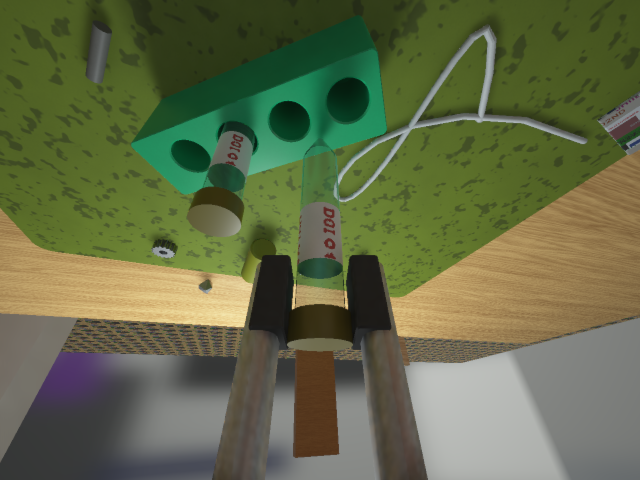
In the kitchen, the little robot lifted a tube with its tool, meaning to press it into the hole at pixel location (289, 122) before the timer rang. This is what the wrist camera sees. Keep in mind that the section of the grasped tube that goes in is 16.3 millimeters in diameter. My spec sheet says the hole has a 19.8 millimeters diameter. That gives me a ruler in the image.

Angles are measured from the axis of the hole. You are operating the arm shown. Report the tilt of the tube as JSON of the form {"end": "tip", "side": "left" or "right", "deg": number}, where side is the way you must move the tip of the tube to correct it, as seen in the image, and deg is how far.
{"end": "tip", "side": "left", "deg": 2}

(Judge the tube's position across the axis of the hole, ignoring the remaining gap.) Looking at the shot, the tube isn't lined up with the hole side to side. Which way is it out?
Right

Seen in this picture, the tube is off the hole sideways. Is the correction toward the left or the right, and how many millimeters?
Toward the left, 15.2 mm

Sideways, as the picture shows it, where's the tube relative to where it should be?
Too far right

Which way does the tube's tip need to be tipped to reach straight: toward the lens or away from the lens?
Away from the lens, by 3°.

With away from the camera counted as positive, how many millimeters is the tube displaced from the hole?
8.6 mm

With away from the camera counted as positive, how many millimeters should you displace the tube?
-8.6 mm
